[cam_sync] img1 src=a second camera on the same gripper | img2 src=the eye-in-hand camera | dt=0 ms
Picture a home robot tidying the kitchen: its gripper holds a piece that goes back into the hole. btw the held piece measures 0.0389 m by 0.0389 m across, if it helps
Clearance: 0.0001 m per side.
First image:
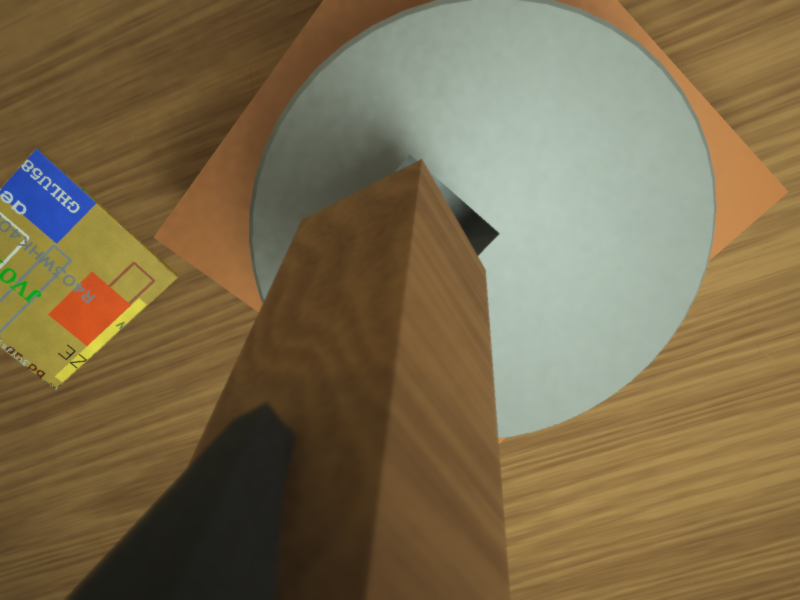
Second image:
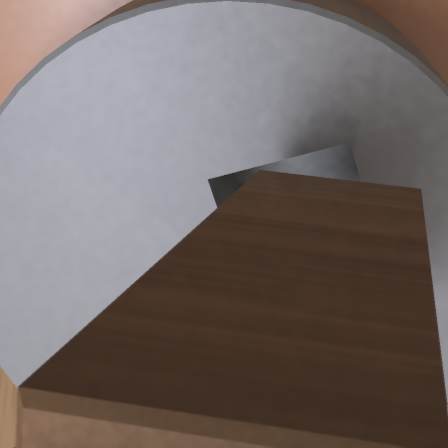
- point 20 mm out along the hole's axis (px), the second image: (297, 261)
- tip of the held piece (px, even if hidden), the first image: (395, 243)
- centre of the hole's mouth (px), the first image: (415, 239)
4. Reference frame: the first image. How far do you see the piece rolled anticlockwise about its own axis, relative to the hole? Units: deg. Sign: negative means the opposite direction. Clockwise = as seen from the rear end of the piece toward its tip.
-20
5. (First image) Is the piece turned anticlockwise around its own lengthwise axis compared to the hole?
no
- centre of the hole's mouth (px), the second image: (298, 225)
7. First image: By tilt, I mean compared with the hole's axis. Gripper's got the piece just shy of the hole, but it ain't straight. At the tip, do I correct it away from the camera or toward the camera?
Away
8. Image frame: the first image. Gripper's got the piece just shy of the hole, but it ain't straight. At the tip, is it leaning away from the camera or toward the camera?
Toward
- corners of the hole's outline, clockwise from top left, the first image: (409, 154), (499, 233), (420, 315), (331, 245)
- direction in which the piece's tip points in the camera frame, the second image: [0.12, -0.15, 0.98]
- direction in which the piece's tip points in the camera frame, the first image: [0.08, -0.59, 0.80]
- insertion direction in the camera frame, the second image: [-0.02, -0.33, 0.94]
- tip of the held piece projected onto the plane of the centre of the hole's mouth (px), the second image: (328, 219)
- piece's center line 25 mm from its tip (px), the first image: (386, 294)
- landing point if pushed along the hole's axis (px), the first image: (396, 222)
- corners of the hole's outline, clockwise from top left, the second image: (207, 179), (350, 142), (384, 270), (249, 303)
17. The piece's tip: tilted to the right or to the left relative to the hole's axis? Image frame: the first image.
right
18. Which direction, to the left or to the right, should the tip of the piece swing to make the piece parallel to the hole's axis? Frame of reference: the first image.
left
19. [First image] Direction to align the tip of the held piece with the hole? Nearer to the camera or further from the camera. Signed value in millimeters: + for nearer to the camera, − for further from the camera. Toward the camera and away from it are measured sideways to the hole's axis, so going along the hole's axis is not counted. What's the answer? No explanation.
-6
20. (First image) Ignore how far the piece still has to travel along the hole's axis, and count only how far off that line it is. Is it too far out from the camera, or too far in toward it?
Too far in toward the camera, 6 mm.
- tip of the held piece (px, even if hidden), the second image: (331, 255)
